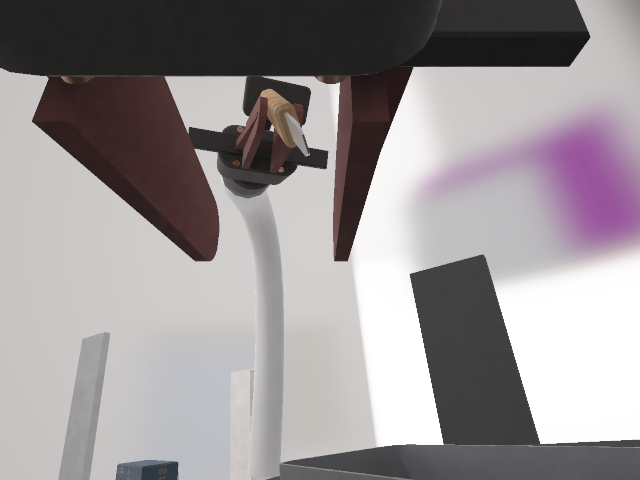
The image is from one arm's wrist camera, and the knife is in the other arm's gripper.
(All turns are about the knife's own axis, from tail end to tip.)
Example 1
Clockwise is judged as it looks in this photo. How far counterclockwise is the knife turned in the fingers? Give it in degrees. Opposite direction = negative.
30
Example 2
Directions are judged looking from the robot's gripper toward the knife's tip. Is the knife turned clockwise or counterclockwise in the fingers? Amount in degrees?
Clockwise, 30°
